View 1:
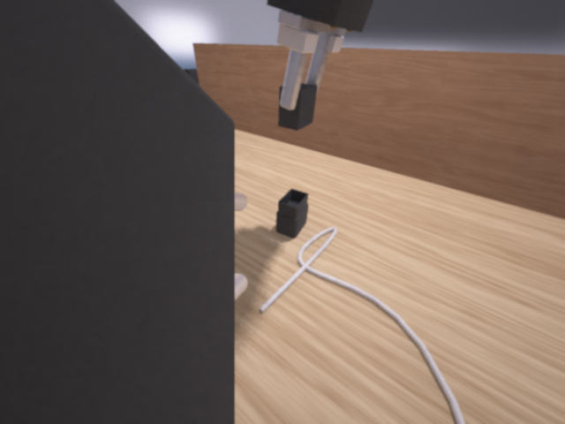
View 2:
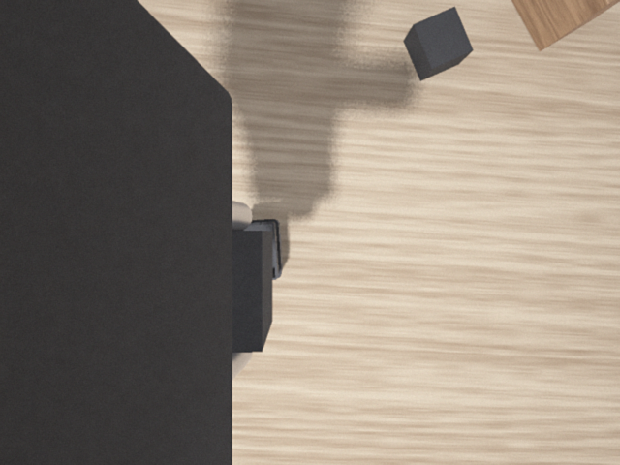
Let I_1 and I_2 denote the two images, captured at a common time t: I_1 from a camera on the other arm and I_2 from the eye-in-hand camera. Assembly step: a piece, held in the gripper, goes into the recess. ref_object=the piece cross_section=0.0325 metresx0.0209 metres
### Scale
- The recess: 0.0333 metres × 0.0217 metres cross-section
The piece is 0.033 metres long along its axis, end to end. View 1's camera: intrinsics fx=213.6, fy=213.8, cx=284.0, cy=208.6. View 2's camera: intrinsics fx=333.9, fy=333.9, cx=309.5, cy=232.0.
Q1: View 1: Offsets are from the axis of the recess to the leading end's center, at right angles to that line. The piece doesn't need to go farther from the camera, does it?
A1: No, it doesn't.
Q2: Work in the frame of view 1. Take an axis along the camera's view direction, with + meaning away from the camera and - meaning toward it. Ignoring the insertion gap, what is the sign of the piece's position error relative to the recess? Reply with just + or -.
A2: +
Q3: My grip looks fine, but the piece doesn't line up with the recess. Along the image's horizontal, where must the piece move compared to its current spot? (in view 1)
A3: To the right of it.
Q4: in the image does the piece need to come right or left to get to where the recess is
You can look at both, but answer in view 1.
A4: right
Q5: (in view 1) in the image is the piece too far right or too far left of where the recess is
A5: too far left
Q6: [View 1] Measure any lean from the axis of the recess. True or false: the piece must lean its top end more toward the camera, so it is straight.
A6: False
